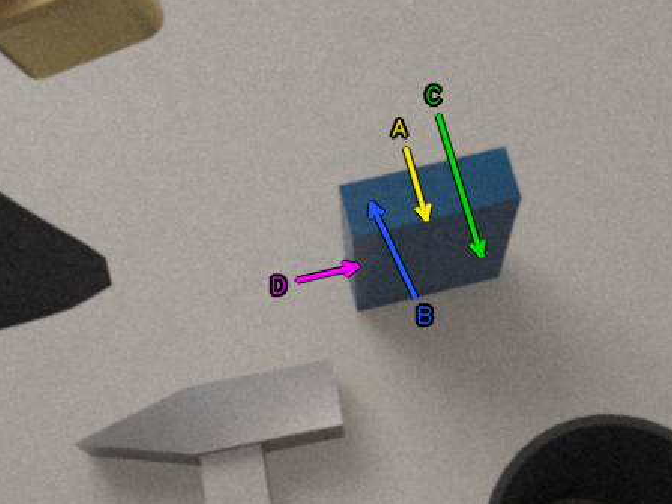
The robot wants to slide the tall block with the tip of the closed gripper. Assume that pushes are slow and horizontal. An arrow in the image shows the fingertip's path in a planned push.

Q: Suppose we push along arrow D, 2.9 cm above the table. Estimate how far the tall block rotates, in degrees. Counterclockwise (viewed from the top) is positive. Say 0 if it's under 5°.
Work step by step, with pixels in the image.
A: The push goes from [298, 280] to [356, 266].
In the image, it goes mostly right.
The center of mass is at [425, 235]. Projected to the push's height, it's at [424, 249].
The push's line passes through the center of mass.
Pushing right, through the center of mass, slides it with almost no turn.
Answer: 0
